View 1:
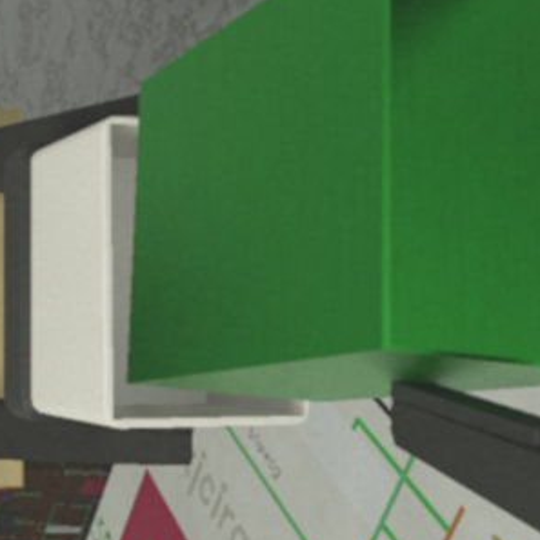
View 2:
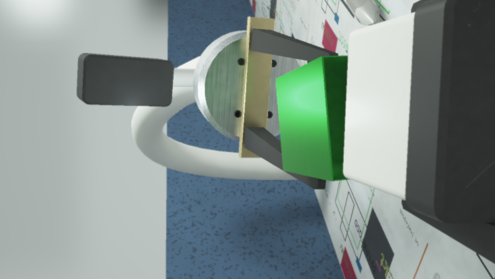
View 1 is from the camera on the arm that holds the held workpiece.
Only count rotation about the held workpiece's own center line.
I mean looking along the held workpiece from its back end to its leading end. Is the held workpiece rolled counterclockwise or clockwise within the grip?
clockwise

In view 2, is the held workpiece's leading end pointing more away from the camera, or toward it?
toward

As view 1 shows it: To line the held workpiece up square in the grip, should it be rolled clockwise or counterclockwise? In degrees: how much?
6 degrees counterclockwise
